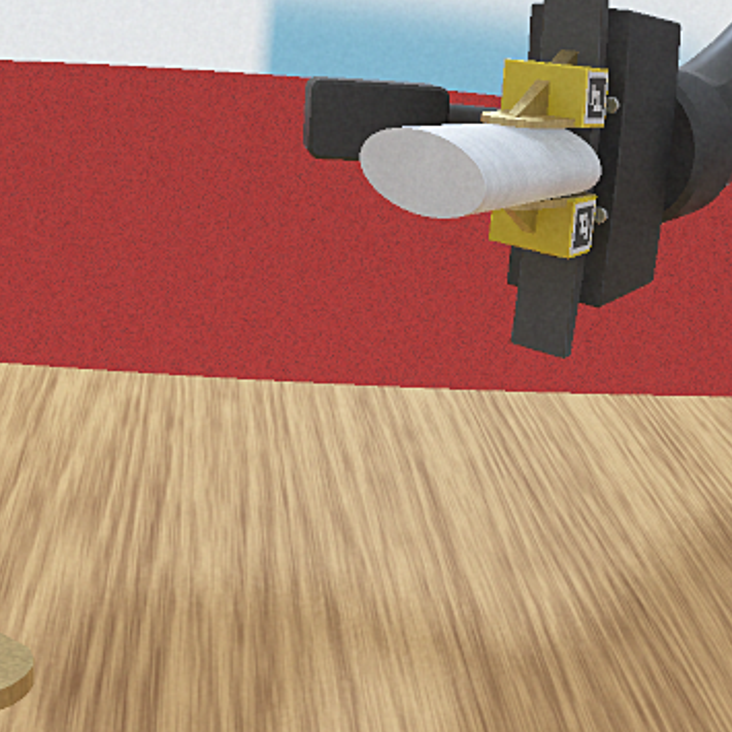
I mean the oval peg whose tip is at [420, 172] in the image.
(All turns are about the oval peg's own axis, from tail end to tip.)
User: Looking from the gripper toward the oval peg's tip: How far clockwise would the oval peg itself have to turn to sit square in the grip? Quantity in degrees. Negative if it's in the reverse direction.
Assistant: 7
